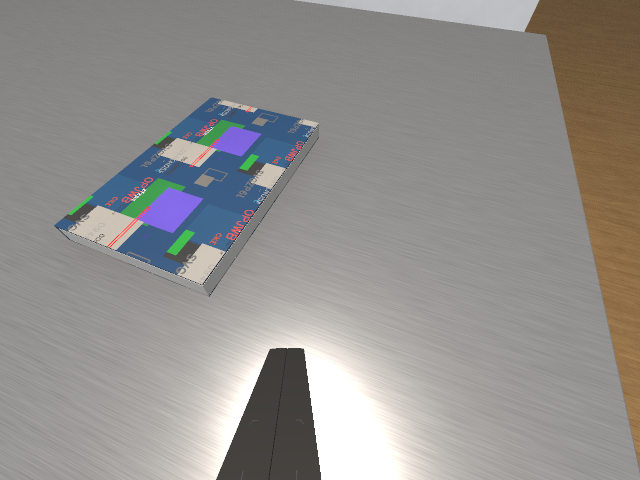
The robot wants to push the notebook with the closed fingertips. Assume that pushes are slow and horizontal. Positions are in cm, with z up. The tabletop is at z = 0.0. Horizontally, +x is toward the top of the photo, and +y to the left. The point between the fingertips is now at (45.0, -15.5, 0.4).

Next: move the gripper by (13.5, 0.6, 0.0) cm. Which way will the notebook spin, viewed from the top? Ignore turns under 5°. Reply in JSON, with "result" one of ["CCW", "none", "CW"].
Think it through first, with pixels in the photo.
The push goes from (287, 358) to (292, 140).
In the photo, it goes mostly up.
The center of mass is at (210, 173).
The push's line passes right of the center of mass.
Pushing up, right of the center of mass, turns it counterclockwise.
Answer: {"result": "CCW"}

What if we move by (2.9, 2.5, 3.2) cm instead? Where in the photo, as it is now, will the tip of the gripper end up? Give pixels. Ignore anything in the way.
(213, 242)

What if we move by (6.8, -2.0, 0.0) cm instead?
(335, 220)
